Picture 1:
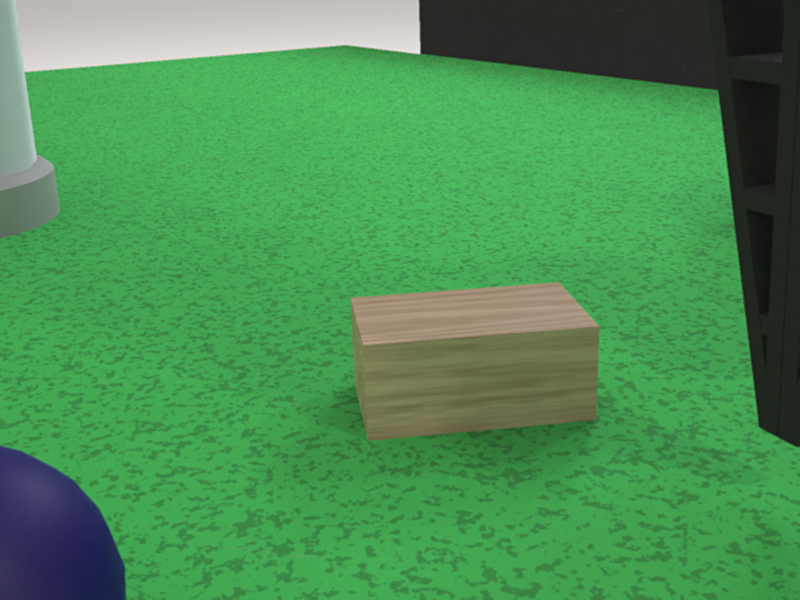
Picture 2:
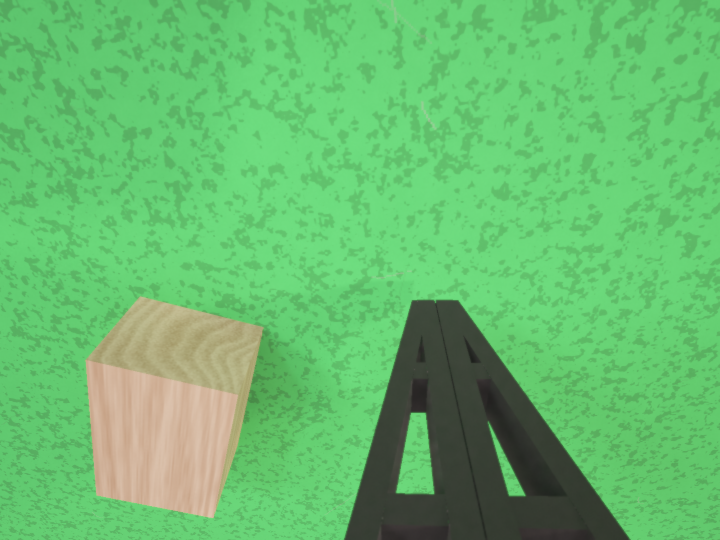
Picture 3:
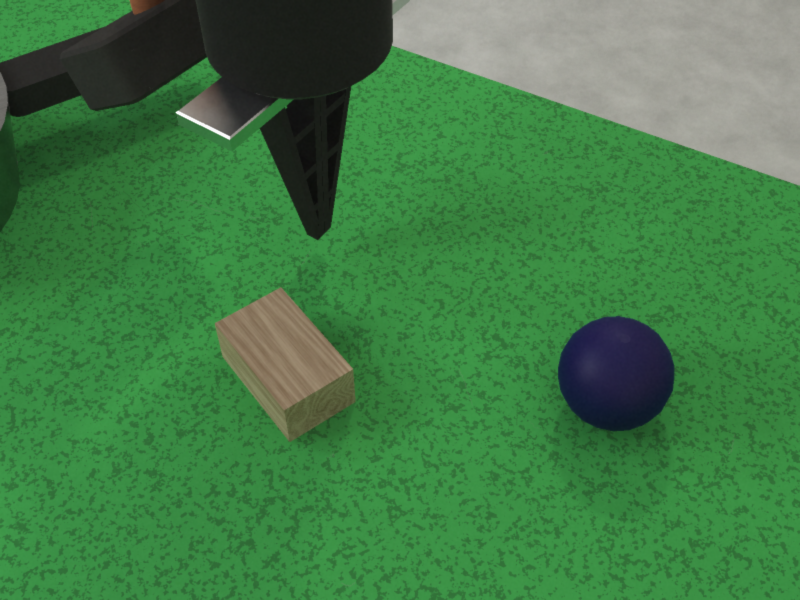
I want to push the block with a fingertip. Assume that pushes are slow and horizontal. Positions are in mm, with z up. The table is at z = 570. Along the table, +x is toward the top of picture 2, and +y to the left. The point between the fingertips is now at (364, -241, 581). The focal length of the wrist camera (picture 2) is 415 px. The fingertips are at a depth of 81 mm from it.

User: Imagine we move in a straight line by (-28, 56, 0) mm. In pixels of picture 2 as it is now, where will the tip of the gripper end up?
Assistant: (185, 401)

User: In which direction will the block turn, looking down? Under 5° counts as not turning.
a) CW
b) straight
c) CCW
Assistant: c

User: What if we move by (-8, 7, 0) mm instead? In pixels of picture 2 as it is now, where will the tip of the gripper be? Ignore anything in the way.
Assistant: (397, 341)

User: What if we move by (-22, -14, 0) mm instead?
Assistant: (489, 392)
